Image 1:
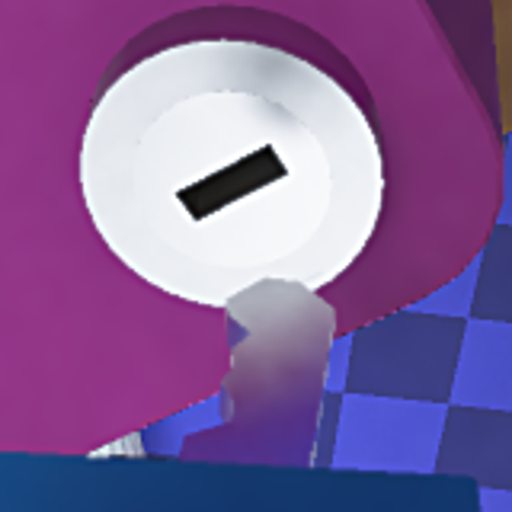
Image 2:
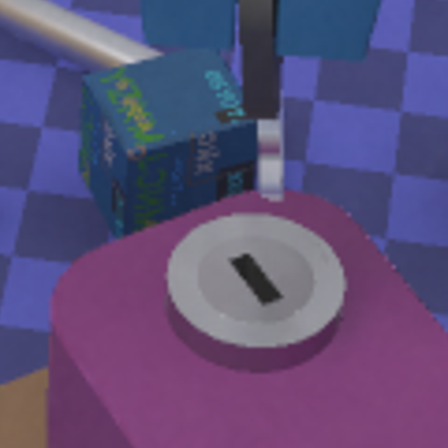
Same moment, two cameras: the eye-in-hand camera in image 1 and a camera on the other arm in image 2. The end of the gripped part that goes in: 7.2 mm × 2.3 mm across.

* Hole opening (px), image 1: [231, 183]
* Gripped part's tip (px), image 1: [281, 294]
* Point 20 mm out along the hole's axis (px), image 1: [212, 375]
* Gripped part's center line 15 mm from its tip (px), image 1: [253, 430]
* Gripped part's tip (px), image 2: [273, 191]
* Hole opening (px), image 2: [255, 279]
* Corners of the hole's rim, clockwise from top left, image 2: [228, 260], [248, 252], [283, 298], [263, 306]
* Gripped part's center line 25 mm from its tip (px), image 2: [265, 37]
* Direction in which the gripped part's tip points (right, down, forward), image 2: [0.10, 0.62, 0.78]
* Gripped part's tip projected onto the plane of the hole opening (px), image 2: [265, 255]
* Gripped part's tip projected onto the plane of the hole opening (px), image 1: [287, 198]

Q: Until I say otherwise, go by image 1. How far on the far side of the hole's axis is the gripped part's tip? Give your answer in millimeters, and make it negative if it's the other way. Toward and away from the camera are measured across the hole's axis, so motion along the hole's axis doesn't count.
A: 1

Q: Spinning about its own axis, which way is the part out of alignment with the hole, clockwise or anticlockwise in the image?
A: It's out clockwise.

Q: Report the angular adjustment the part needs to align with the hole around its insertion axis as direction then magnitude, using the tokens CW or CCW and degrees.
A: CCW 34

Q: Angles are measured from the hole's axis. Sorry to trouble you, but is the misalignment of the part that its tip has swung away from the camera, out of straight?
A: Yes

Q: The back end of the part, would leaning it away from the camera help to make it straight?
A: Yes

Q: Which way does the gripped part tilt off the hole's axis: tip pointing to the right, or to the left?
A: Right

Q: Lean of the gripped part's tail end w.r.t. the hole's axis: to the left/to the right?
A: Left

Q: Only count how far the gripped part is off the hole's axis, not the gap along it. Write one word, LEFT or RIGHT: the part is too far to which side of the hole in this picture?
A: RIGHT
